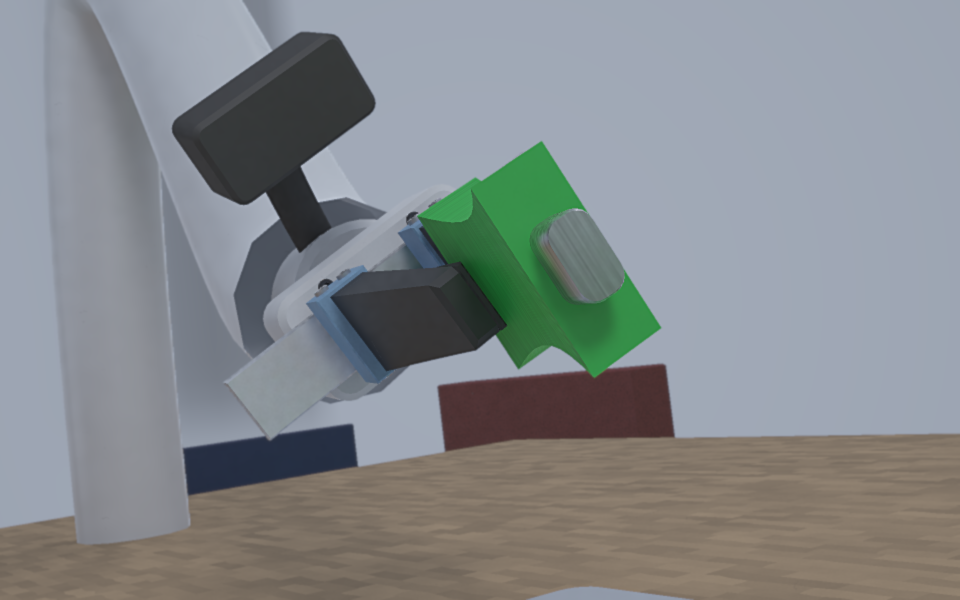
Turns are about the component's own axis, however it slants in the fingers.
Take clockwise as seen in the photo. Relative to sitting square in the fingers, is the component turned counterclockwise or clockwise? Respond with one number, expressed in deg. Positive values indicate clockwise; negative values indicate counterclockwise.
+4
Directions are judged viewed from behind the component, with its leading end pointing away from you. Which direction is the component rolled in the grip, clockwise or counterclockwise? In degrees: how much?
4° counterclockwise
